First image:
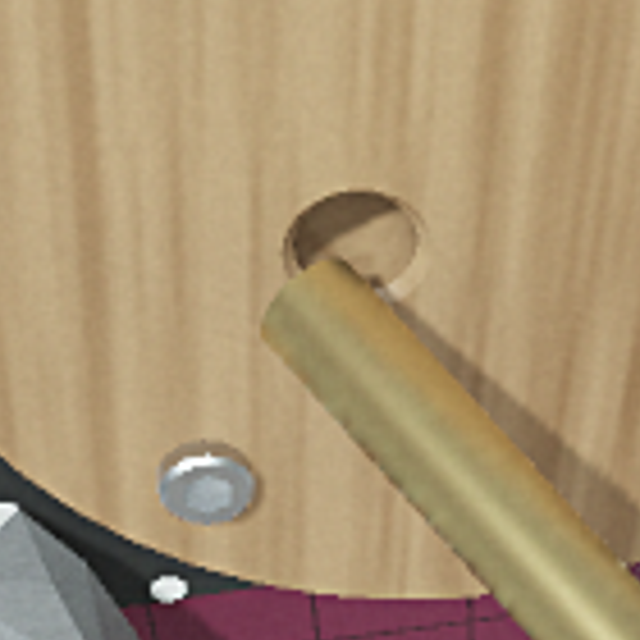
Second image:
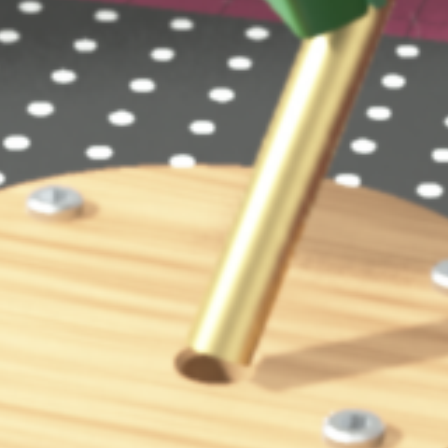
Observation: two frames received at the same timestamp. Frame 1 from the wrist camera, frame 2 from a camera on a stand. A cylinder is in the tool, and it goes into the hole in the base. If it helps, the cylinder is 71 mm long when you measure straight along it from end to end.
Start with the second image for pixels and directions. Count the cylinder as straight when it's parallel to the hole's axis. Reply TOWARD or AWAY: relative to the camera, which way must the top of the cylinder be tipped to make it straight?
TOWARD
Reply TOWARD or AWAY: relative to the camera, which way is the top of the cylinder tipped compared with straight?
AWAY
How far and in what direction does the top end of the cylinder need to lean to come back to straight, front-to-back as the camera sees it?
25° toward the camera
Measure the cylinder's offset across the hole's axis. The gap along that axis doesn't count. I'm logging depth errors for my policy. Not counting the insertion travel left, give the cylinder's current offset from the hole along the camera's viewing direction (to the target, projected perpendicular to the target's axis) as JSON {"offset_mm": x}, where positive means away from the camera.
{"offset_mm": -3.8}
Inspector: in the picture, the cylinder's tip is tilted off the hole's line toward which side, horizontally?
Left
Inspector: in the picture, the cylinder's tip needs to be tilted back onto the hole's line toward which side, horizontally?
Right
